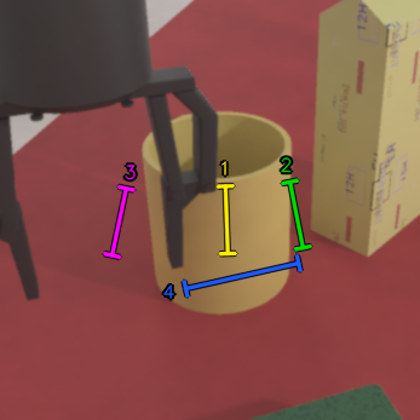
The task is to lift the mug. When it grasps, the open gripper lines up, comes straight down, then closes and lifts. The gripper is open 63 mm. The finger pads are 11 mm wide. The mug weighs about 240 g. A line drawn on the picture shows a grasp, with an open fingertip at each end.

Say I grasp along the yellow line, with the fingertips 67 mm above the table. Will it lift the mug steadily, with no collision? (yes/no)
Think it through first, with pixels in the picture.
Open fingertips: (225, 186) and (227, 253)
Way in: clear.
The fingers overlap it by 22 mm from their tips.
Width at the pads: 3 mm
Once gripped, the pads press on it head-on.
Weight: about 240 g
Center of mass: (217, 214), 46 mm horizontally from the middle of where it's gripped
The pads can hold that.
Answer: yes
